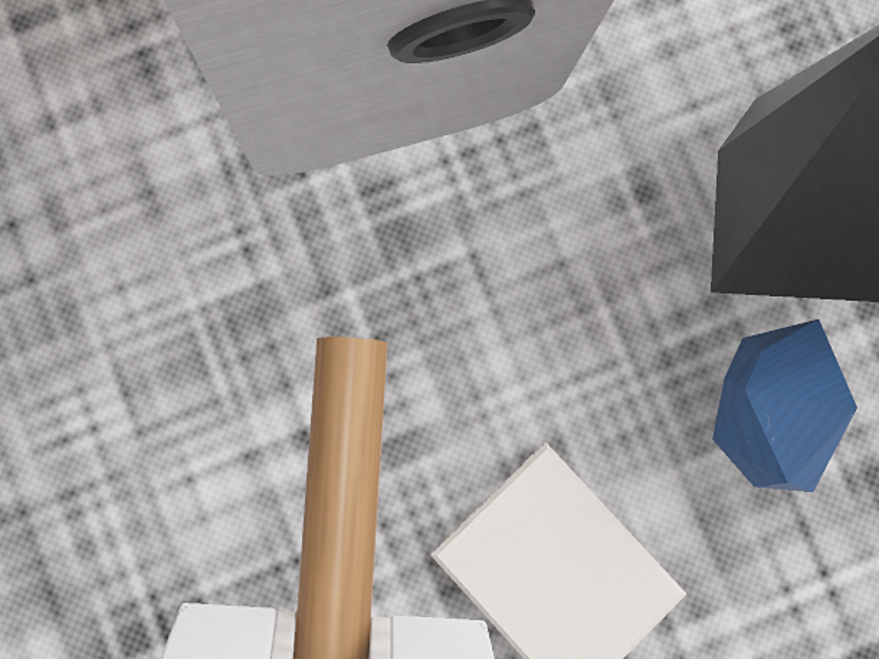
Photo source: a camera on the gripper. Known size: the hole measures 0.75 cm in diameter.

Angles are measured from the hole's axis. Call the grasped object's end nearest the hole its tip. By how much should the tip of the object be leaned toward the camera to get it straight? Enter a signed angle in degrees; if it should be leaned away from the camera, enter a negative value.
5°
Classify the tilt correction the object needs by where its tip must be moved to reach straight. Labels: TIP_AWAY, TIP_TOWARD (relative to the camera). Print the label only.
TIP_TOWARD
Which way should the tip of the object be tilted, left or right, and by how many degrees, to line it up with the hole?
Left, 19 degrees
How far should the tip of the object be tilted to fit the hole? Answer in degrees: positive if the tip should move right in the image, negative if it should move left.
-19°
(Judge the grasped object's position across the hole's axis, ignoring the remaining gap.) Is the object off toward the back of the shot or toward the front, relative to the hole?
Toward the back
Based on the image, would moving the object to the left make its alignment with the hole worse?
Yes
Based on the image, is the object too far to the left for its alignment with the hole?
Yes
